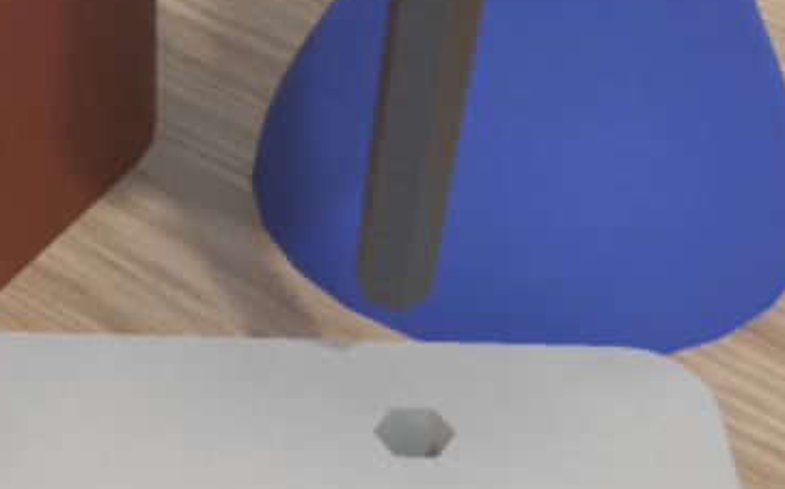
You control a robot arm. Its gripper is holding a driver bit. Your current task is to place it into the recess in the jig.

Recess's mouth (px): (414, 432)
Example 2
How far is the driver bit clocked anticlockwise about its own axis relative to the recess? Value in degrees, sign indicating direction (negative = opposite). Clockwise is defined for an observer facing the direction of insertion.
-22
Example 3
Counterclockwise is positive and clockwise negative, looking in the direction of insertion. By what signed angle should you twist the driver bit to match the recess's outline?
+22°
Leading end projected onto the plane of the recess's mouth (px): (381, 413)
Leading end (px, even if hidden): (391, 282)
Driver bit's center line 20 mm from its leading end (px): (413, 141)
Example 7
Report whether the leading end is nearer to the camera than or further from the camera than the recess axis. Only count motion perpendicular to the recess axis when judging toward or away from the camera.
Further
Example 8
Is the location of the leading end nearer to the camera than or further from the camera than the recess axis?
Further
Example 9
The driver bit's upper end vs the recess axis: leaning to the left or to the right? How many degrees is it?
Right, 3°
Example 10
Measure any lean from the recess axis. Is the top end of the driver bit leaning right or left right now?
Right
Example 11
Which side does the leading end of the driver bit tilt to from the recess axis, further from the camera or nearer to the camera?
Further
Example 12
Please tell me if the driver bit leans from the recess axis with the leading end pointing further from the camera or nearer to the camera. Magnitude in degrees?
Further, 15°
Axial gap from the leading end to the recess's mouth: 16 mm
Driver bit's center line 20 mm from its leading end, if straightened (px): (407, 100)
